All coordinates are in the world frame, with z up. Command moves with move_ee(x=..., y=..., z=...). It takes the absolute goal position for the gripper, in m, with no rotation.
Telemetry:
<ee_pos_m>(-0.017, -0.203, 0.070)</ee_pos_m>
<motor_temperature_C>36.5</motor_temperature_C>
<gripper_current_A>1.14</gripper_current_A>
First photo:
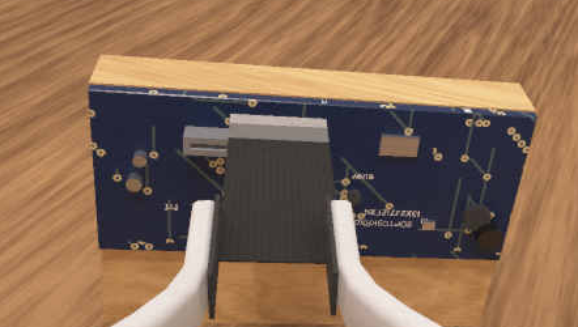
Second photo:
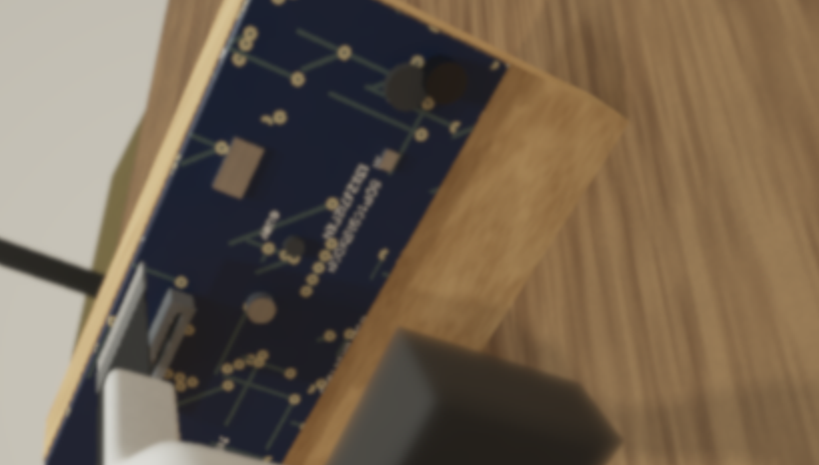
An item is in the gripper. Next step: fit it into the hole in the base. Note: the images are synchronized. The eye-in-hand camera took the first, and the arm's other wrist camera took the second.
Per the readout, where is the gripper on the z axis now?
0.070
